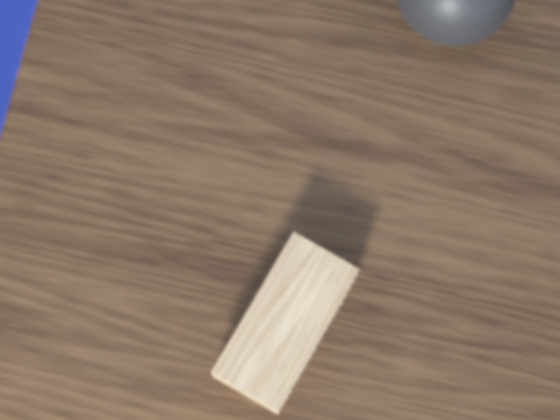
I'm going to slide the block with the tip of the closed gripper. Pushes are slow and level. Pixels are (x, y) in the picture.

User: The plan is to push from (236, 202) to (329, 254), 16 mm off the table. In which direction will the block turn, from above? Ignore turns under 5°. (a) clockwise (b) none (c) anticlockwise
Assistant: a
